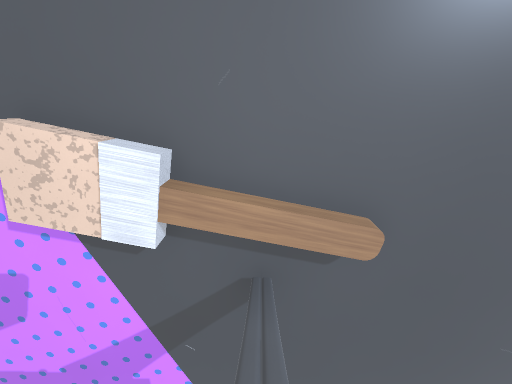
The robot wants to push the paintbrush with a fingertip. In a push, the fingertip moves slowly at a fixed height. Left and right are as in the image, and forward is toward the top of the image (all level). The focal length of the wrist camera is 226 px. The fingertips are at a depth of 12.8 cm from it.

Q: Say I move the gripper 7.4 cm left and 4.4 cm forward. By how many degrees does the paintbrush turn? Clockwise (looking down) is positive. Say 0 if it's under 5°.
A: 14
